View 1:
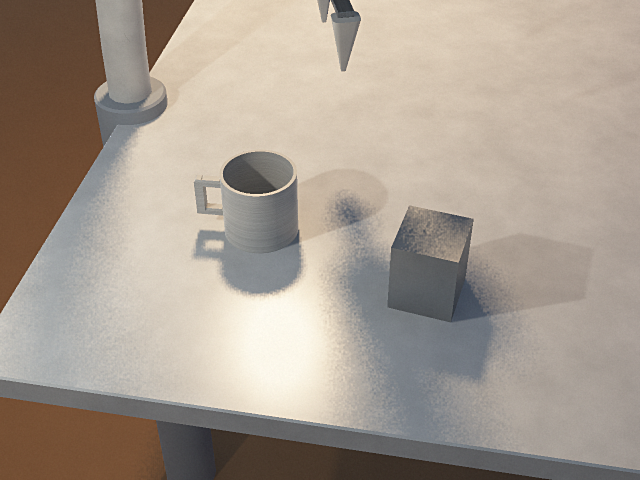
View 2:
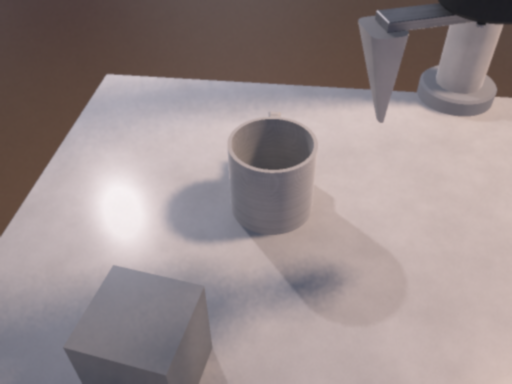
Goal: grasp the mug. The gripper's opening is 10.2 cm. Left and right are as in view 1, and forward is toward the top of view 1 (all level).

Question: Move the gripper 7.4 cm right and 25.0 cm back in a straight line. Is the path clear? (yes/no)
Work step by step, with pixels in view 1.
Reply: Path of the gripper's tip: (333, 45) to (424, 192)
Height above the table: 15.7 cm to 15.7 cm
Nothing is in the way.
Answer: yes
